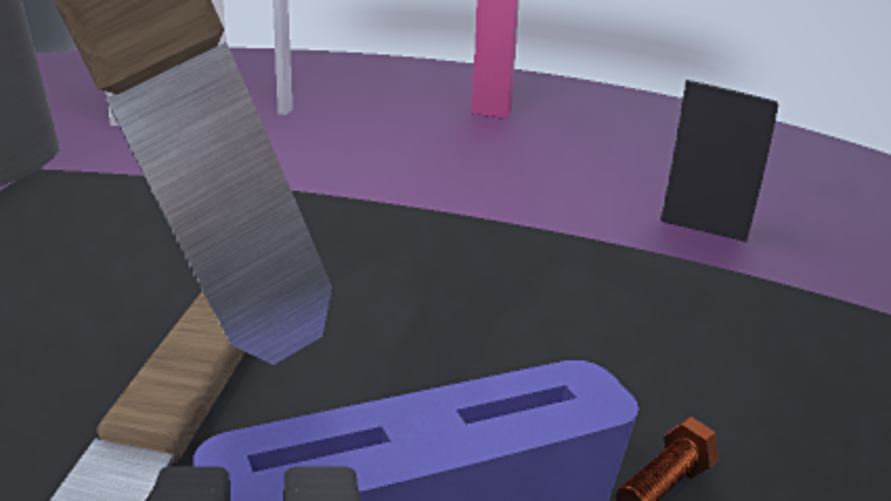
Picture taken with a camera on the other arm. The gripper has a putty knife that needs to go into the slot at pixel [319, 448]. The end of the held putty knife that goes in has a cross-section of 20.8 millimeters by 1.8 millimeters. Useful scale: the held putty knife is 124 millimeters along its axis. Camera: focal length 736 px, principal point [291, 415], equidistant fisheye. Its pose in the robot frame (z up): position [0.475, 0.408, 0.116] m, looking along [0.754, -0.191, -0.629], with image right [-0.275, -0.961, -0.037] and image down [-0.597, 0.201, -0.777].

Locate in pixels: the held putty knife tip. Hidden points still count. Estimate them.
[296, 349]
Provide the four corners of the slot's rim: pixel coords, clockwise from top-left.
[246, 455], [381, 426], [391, 441], [252, 472]
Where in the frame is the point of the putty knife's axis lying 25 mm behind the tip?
[242, 232]
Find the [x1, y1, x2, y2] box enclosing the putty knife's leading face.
[271, 335, 322, 364]
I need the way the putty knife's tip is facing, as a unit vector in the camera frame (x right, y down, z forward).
[0.37, 0.75, 0.55]
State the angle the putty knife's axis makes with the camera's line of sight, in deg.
61
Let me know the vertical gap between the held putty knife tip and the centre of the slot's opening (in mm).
3
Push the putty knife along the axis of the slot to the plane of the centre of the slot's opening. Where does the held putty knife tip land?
[297, 365]
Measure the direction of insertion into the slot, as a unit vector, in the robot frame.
[0.00, 0.00, -1.00]
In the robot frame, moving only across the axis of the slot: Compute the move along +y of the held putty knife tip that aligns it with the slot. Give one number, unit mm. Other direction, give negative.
3
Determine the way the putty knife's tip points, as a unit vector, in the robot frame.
[-0.13, -0.31, -0.94]
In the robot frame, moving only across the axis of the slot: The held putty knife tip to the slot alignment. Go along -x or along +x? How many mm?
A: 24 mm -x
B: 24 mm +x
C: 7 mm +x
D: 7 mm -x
A
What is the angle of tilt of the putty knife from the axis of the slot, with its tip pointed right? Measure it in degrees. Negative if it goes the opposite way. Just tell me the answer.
20
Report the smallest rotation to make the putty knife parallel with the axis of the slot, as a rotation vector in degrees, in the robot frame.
[18, -8, 0]
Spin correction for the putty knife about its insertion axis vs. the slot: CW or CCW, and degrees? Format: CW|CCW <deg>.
CW 8
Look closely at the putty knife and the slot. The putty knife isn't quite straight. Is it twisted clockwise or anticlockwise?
anticlockwise
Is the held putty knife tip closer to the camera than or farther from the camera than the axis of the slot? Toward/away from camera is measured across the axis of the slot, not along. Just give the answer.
farther
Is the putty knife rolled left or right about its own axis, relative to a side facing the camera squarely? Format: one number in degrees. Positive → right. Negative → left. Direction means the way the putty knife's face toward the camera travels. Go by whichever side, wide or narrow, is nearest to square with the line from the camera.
11
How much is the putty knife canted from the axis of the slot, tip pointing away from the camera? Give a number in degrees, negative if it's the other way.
-3
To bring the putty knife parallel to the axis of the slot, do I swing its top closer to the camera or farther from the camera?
closer
